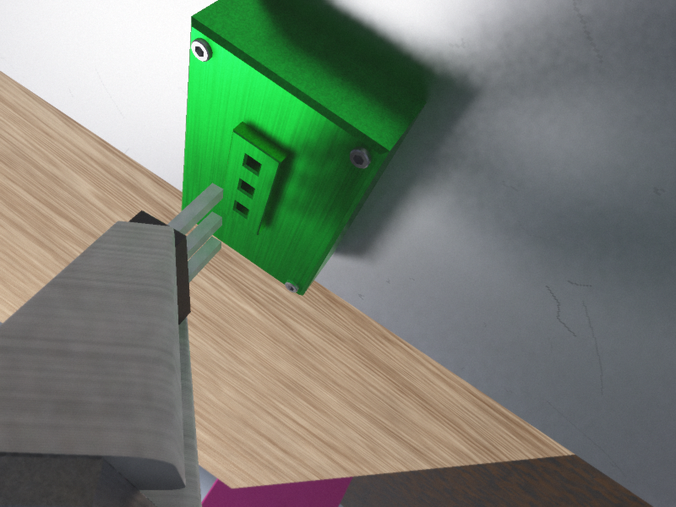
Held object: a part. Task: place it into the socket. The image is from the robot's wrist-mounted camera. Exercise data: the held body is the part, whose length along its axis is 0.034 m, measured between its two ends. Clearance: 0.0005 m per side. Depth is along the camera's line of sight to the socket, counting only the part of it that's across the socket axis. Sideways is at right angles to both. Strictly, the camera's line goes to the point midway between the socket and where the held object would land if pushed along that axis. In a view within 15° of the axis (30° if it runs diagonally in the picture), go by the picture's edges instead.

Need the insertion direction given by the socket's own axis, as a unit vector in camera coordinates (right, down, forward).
[0.48, -0.67, 0.56]
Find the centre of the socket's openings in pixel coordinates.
(246, 188)
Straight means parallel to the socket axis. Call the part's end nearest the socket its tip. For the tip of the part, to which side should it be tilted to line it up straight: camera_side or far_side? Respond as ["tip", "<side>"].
["tip", "camera_side"]
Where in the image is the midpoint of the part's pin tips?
(217, 218)
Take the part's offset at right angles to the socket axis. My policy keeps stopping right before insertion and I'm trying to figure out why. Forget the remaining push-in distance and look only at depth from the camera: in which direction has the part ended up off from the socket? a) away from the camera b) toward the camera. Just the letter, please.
b
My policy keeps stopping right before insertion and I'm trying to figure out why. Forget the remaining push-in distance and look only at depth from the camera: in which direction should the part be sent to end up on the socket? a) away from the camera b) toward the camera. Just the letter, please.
a
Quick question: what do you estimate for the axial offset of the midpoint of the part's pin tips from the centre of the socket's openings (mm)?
15.2 mm
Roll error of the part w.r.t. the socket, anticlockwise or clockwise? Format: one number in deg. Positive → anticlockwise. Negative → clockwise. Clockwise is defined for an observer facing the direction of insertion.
+7.6
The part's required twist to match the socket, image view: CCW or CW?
CW
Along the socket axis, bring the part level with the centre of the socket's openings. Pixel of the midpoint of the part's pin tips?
(247, 187)
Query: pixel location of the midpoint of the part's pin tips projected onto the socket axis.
(216, 219)
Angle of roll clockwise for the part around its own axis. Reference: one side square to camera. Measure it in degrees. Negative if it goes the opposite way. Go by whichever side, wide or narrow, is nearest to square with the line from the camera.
-25.4
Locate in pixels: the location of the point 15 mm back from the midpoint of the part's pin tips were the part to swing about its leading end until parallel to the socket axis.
(183, 252)
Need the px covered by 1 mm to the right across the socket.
3.3
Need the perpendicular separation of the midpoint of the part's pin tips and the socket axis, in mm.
1.0 mm
